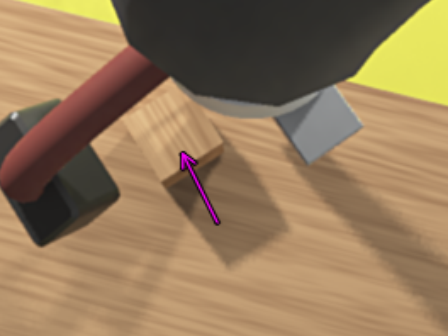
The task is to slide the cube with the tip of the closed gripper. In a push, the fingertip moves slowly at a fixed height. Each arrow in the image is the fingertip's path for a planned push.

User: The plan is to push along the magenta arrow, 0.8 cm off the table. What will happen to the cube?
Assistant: It slides along with almost no turn.
